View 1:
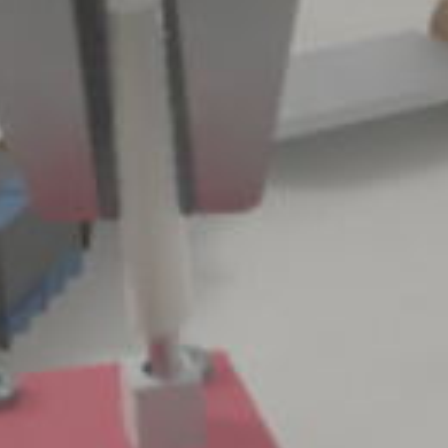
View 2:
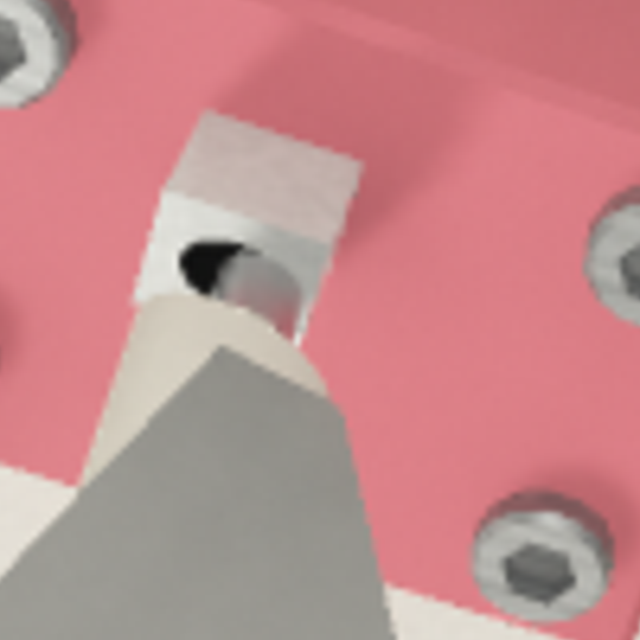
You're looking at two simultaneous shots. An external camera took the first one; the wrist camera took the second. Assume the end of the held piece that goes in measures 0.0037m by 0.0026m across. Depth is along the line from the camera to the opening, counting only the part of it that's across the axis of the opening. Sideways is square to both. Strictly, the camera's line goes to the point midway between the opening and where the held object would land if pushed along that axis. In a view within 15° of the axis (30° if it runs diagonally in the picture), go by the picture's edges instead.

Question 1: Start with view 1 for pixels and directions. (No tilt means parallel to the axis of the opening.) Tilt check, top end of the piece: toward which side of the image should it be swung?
Right
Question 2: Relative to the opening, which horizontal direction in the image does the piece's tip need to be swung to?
Left
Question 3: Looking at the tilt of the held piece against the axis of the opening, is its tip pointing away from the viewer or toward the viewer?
away
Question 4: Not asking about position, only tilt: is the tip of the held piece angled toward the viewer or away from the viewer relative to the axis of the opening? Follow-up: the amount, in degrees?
away, 3 degrees
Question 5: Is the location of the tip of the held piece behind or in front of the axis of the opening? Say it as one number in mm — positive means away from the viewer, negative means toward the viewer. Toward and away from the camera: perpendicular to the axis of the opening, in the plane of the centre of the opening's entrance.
-1
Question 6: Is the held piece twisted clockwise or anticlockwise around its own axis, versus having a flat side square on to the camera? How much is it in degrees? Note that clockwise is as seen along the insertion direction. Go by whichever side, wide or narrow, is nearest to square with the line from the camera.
Hard to tell from this view: somewhere between 41 degrees clockwise and 4 degrees clockwise. A closer look or another angle would help.
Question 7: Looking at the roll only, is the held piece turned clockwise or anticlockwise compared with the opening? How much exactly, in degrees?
clockwise, 25 degrees
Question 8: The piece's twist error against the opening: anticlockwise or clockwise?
The twist error is clockwise.
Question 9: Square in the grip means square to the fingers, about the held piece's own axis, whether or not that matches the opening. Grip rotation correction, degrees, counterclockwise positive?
+11°
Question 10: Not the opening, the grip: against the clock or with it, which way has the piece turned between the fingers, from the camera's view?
with
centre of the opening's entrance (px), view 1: x=161, y=368
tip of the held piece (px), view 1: x=166, y=371
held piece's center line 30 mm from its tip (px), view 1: x=134, y=27
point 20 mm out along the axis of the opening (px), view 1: x=149, y=140
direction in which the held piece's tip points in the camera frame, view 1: [0.03, 0.89, 0.45]
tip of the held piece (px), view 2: x=263, y=284
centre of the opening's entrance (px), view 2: x=230, y=274
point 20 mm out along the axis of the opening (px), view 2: x=84, y=592
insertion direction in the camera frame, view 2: [0.02, -0.53, 0.85]
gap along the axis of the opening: 0 mm
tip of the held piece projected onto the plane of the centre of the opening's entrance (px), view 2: x=265, y=280
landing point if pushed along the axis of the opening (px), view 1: x=166, y=374
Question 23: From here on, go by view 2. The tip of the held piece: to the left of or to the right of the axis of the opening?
right
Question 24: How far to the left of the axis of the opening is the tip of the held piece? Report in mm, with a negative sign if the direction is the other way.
-1
